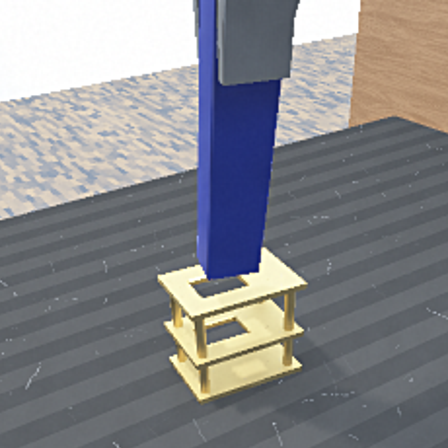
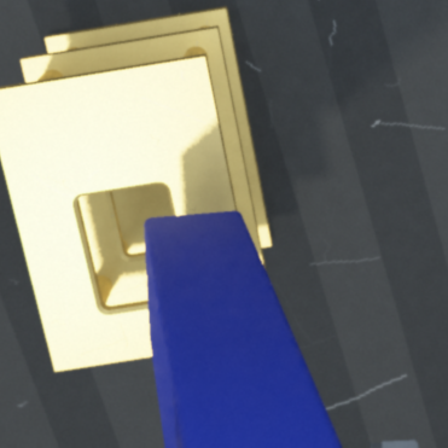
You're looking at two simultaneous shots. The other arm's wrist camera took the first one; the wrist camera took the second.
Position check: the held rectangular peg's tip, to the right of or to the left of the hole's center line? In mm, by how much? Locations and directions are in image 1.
right, 4.7 mm
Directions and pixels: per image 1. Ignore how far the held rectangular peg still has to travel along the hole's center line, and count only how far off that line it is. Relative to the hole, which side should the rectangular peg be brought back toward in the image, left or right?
Left
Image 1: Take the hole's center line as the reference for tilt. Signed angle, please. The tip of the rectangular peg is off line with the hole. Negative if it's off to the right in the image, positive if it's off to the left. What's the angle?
5°
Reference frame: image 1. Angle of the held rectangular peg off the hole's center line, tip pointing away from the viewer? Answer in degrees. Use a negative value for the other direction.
11
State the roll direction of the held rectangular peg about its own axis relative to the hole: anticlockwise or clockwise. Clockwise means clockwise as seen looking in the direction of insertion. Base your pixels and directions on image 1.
clockwise
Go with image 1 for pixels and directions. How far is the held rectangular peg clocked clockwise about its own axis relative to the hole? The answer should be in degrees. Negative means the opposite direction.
9
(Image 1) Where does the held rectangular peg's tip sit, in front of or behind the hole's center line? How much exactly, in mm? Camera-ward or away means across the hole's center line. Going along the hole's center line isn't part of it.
in front, 13.0 mm
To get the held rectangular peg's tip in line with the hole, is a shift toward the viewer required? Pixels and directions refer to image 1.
no
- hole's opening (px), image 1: (218, 282)
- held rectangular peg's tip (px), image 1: (228, 263)
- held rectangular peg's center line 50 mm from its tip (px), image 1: (235, 147)
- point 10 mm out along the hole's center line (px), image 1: (217, 262)
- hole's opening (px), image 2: (133, 249)
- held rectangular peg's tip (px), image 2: (195, 277)
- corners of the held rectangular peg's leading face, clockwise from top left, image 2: (143, 218), (242, 210), (245, 334), (149, 344)
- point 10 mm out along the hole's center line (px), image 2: (124, 271)
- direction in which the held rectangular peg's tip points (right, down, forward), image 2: [-0.22, -0.21, 0.95]
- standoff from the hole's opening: 15.7 mm
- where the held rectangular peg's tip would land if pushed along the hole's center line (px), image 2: (204, 243)
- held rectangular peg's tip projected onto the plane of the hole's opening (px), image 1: (229, 296)
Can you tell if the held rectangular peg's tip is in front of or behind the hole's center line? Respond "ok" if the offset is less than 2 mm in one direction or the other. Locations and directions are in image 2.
in front
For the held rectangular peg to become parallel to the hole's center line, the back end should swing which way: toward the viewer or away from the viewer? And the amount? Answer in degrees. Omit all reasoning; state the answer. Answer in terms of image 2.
away, 6 degrees
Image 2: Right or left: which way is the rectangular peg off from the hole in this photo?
It's off to the right.
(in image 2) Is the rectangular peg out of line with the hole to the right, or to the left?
right
